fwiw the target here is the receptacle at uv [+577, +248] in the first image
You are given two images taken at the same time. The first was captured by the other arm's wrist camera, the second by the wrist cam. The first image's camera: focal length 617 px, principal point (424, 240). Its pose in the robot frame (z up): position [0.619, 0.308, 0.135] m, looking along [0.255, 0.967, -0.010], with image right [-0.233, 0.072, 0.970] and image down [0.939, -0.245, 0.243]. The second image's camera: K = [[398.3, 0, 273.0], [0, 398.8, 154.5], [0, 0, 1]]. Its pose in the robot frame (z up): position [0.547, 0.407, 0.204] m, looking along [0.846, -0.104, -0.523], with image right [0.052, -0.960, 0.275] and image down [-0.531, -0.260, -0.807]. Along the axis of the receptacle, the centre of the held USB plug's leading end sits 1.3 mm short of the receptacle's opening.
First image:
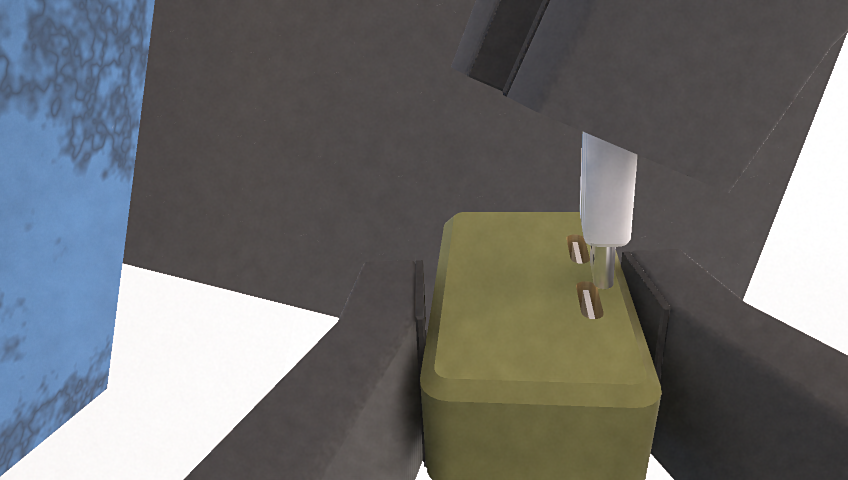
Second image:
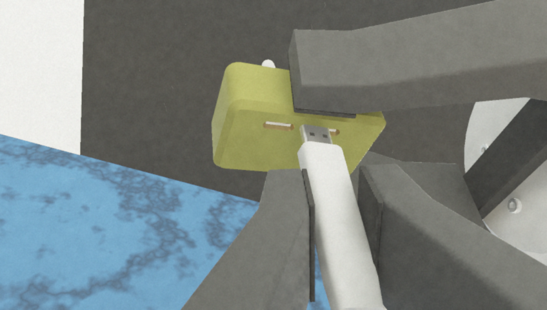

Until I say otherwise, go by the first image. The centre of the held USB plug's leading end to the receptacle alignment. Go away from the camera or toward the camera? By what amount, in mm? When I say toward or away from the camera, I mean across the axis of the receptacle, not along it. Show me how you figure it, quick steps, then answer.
The first image: tip at (601, 273), receptacle at (577, 248)
The second image: tip at (314, 128), receptacle at (278, 126)
Let g be the gap along the axis, d the offset away from the first image's camera, and s the offset to the right in the first image
s ≈ 3.5 mm
In the first image it looks -3.1 mm out along the axis: 0.87 g + 0.5 d - 0.01 s = -3.1
In the second image it looks 8.9 mm across the axis (right is positive): -0.82 d + 0.57 s = 8.9
Solving: g = 1.3 mm, d = -8.4 mm
=> 8.4 mm away
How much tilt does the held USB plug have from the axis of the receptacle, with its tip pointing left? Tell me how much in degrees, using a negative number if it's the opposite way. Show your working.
Tip at (601, 273)
10 mm back along its center line: (604, 206)
If it were straight, that would be at (608, 206)
The difference has a component of 3.3 px left
At about 8.24 px/mm, that's 3.3 / 8.24 = 0.4 mm
Its tail end leans asin(0.4 / 10) = 2° that way, so its tip points right
=> -2
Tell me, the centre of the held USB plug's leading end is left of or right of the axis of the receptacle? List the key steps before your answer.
Tip at (601, 273), receptacle at (577, 248)
Gap along the axis ≈ 1.3 mm
Pushed straight in, it lands at (600, 281)
Its miss has a component of 25.3 px right
Scale that way ≈ 7.31 px/mm
Offset = 25.3 / 7.31 = 3.5 mm
=> Right
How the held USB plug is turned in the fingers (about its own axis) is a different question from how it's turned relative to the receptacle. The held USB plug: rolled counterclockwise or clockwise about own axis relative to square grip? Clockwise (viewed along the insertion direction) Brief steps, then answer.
Across its tip, its midline runs from (591, 273) to (610, 273)
Square in the fingers, that would run from (592, 274) to (609, 271)
So it's rolled about 22° clockwise
=> Clockwise
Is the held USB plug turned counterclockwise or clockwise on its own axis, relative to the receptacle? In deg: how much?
3 degrees clockwise
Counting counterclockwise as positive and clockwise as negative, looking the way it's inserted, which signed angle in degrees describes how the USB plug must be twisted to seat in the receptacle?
3°
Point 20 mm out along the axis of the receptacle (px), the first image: (588, 117)
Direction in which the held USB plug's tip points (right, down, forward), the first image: [0.09, 0.87, 0.48]
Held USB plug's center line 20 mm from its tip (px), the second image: (330, 194)
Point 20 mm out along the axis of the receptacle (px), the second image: (291, 190)
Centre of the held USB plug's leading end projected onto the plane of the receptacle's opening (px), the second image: (313, 124)
